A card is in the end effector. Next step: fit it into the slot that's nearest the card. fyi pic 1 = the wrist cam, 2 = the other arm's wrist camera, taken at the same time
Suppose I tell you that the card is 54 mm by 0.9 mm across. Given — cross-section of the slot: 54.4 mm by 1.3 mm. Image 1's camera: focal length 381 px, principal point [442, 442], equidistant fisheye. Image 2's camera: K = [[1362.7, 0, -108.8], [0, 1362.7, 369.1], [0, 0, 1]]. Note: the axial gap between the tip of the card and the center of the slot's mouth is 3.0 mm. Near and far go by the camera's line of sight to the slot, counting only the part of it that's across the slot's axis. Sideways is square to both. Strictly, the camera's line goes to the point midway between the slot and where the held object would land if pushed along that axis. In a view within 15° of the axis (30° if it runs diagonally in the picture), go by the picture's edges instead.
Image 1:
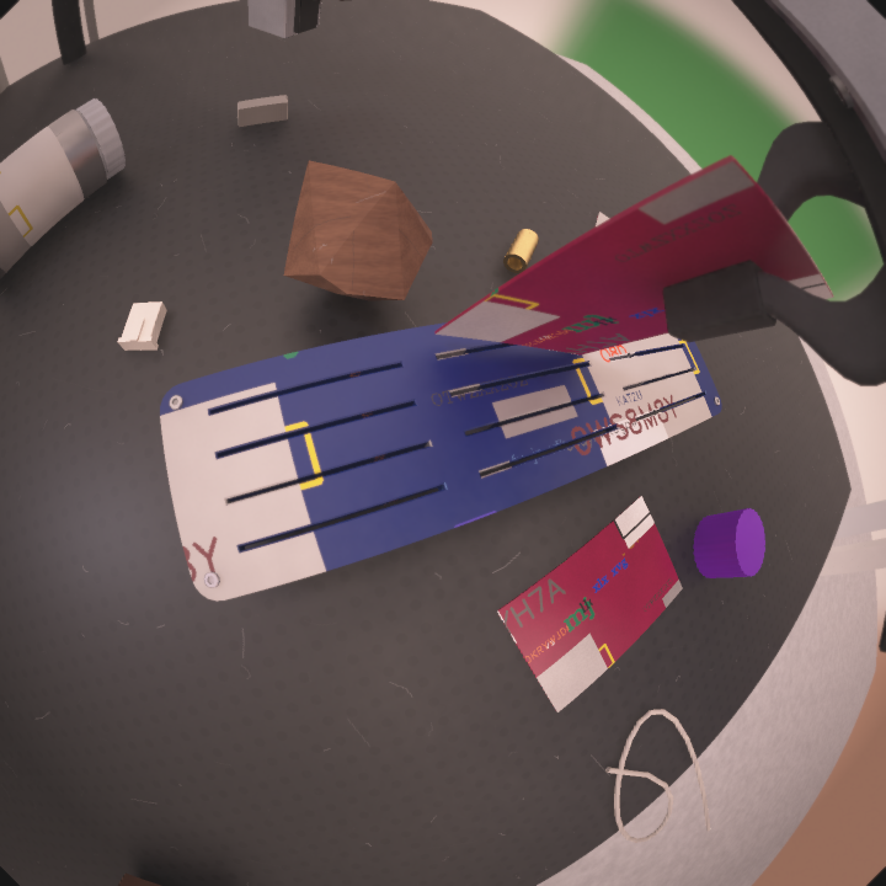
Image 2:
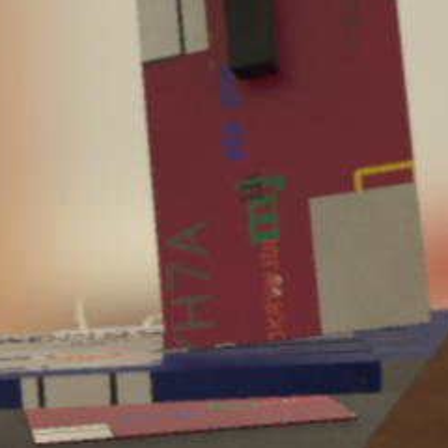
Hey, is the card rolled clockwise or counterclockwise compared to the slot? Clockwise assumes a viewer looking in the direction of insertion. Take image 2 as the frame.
clockwise

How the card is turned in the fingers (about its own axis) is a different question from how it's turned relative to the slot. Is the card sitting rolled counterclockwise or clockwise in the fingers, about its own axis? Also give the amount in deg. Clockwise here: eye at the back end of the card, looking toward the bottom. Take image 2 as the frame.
0 degrees

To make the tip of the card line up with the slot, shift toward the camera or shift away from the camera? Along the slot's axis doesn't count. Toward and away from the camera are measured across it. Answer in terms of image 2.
toward

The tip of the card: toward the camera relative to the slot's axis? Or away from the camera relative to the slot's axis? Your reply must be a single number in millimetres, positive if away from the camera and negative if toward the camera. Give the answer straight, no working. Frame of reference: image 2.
1.8

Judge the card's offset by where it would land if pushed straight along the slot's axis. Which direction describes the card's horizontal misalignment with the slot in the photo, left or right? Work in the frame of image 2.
Right

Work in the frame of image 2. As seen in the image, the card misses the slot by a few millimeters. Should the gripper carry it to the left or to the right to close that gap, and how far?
To the left, 1.7 mm

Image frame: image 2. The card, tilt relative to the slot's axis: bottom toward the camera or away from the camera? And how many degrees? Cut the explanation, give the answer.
toward, 17 degrees

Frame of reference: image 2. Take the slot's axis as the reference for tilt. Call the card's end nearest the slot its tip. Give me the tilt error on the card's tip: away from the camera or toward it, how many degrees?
Toward the camera, 17°

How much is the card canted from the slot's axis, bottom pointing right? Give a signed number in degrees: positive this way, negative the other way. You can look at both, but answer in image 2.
3

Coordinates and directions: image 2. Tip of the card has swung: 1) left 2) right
2
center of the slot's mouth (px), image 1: [514, 342]
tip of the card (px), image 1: [516, 343]
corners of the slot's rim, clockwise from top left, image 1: [439, 354], [573, 332], [575, 335], [441, 358]
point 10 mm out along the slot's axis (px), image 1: [529, 326]
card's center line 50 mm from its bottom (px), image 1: [645, 295]
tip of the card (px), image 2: [292, 338]
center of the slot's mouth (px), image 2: [285, 354]
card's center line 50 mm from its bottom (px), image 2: [270, 105]
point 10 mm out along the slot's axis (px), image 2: [283, 307]
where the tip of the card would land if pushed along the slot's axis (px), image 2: [293, 353]
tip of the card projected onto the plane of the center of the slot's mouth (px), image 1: [512, 348]
